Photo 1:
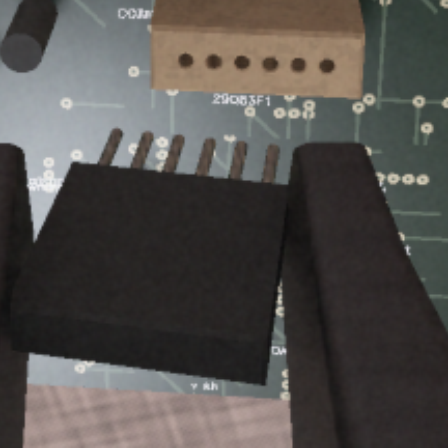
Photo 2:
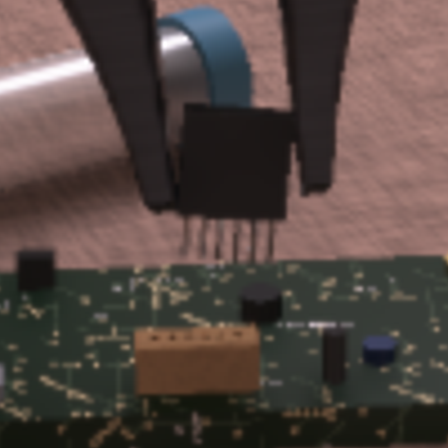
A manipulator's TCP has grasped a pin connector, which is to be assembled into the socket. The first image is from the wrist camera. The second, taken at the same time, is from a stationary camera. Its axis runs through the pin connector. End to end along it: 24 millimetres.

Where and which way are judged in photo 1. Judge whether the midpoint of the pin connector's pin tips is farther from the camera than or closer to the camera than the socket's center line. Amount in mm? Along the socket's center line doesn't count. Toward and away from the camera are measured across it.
0.7 mm farther
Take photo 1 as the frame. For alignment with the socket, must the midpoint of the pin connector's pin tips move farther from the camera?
No
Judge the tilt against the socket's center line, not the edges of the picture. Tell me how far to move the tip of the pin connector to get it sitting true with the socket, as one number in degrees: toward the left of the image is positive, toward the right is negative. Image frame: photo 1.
6°
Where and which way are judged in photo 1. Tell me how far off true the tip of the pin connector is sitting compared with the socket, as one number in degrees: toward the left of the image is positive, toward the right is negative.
-6°
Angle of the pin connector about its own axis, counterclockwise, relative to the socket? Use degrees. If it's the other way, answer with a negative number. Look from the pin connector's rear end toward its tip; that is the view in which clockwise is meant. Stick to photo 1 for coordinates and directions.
0
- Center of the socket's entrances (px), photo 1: (256,63)
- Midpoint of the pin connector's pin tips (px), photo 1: (194,141)
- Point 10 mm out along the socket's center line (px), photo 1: (256,121)
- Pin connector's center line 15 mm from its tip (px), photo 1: (160,256)
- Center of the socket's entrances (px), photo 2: (196,336)
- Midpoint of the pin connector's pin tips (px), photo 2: (226,259)
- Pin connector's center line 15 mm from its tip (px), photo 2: (234,166)
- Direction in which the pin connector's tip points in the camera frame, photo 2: [-0.08, 0.84, 0.53]
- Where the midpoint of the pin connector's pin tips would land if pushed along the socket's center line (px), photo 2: (228,333)
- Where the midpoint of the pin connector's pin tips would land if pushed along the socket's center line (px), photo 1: (201,67)
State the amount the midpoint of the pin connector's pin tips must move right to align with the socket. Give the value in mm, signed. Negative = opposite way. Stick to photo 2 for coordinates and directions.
-4.9
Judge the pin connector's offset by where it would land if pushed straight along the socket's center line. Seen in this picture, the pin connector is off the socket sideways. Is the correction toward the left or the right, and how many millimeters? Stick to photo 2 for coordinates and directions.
Toward the left, 4.9 mm
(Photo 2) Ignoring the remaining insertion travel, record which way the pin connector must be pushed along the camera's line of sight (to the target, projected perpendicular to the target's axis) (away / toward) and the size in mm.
Toward, 0.7 mm
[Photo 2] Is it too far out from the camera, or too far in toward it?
Too far out from the camera, 0.7 mm.
